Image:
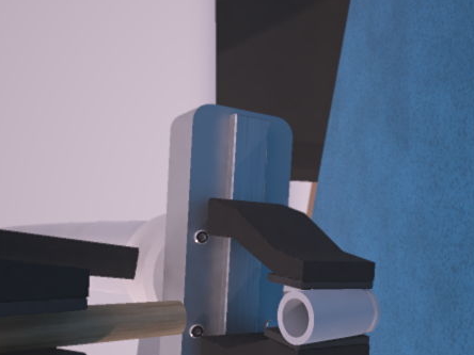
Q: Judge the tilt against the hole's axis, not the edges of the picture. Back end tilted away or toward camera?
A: away
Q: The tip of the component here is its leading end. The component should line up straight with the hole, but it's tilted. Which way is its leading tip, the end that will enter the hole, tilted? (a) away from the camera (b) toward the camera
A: b
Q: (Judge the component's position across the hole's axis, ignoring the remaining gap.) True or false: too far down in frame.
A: False
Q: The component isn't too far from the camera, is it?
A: Yes, it is.
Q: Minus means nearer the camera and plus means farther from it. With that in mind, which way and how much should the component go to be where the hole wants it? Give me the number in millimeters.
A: -10.7 mm
